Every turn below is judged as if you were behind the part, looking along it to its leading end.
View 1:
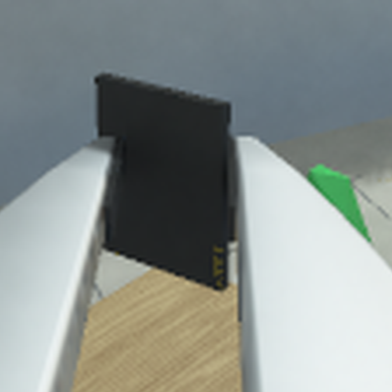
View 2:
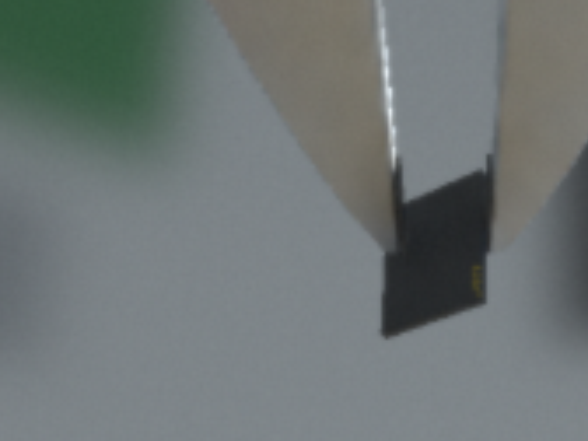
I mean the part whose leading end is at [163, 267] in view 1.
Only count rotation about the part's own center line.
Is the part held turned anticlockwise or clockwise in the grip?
clockwise
